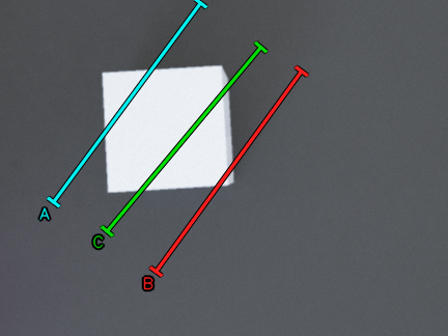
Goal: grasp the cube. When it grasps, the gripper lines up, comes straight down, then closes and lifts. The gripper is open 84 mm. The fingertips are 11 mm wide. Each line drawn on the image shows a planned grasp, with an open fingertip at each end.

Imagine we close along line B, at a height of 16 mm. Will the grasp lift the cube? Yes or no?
No
